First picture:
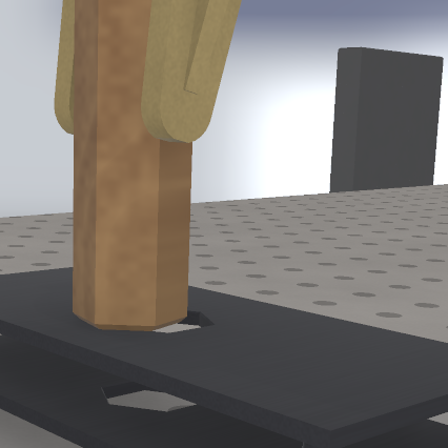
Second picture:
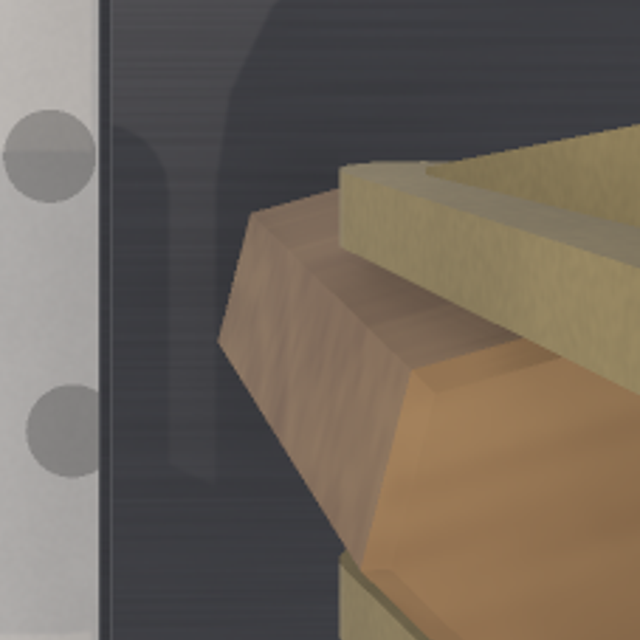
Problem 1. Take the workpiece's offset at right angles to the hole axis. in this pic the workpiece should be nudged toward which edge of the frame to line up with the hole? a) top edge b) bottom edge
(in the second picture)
b
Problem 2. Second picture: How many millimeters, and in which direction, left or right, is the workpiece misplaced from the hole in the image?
6 mm, left
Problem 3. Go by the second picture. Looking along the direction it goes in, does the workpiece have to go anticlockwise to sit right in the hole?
No
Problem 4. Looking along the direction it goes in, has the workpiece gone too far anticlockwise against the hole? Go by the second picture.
Yes
